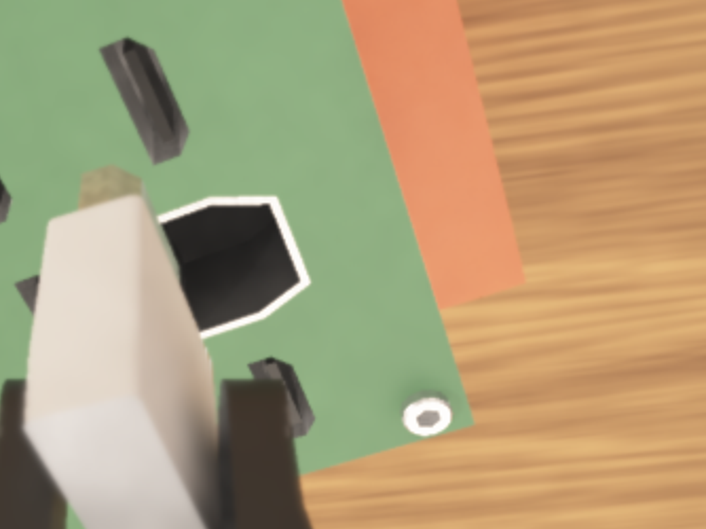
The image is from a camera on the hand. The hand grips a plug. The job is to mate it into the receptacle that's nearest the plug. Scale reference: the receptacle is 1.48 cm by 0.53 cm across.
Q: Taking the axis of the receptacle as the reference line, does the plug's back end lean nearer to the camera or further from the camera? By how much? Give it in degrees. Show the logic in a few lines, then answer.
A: If it were straight, the plug would be seen about 32° from end-on
It's seen about 35° from end-on
Its back end leans 35 - 32 = 3° further from the camera, so its tip points nearer to the camera
So: 3° further

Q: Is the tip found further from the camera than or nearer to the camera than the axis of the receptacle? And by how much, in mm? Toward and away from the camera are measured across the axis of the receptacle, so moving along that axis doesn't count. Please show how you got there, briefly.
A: Tip at (136, 230), receptacle at (149, 100)
Gap along the axis ≈ 23.9 mm
Pushed straight in, it lands at (137, 111)
Its miss has a component of 11.0 px further from the camera
Scale that way ≈ 8.64 px/mm
Offset = 11.0 / 8.64 = 1.3 mm
So: 1.3 mm further

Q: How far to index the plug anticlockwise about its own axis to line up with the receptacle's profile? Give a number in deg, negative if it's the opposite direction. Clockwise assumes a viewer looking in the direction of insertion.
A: 3

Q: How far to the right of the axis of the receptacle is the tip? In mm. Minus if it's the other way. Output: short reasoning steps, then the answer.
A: Tip at (136, 230), receptacle at (149, 100)
Gap along the axis ≈ 23.9 mm
Pushed straight in, it lands at (137, 111)
Its miss has a component of 12.4 px to the left
Scale that way ≈ 9.37 px/mm
Offset = 12.4 / 9.37 = 1.3 mm
So: -1.3
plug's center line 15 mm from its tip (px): (133, 345)
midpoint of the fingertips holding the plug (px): (143, 395)
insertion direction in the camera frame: [0.00, -0.56, 0.83]
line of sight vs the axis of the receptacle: 24°
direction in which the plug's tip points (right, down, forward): [0.00, -0.60, 0.80]
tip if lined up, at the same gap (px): (151, 217)
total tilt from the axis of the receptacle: 3°
